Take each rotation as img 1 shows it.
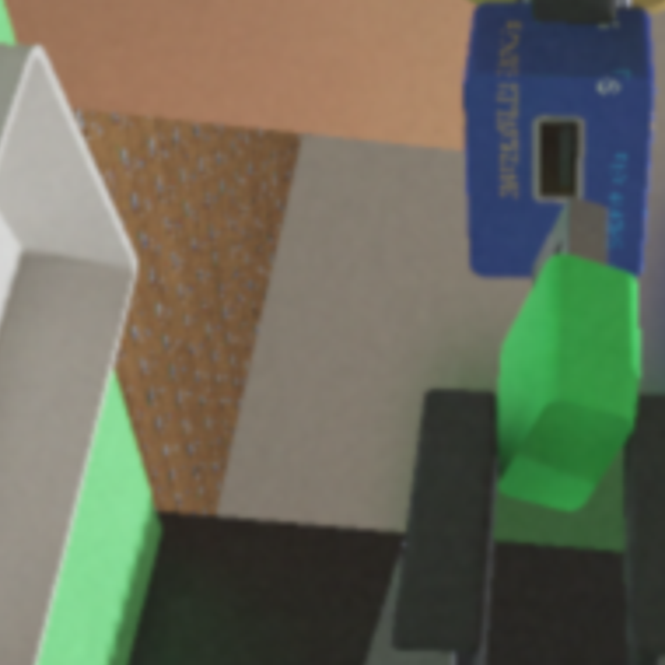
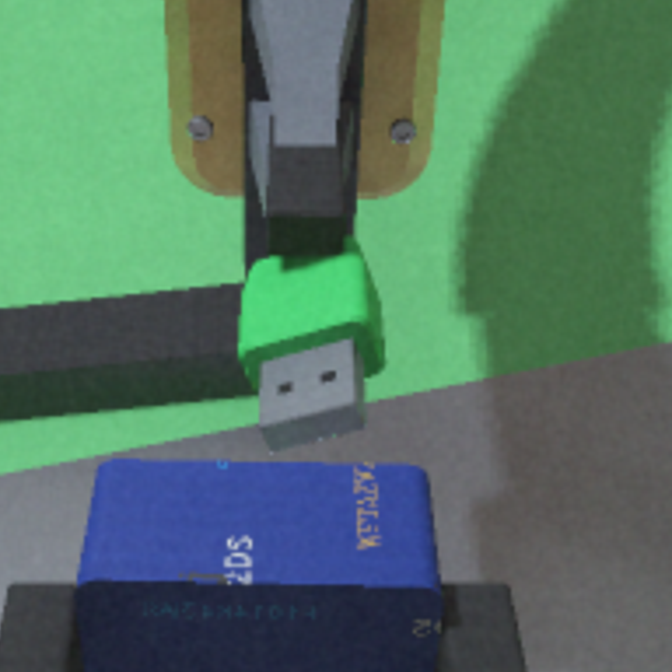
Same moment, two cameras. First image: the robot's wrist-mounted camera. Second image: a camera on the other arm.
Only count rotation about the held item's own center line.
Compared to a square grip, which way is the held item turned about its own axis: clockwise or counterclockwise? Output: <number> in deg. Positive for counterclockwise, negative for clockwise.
-21
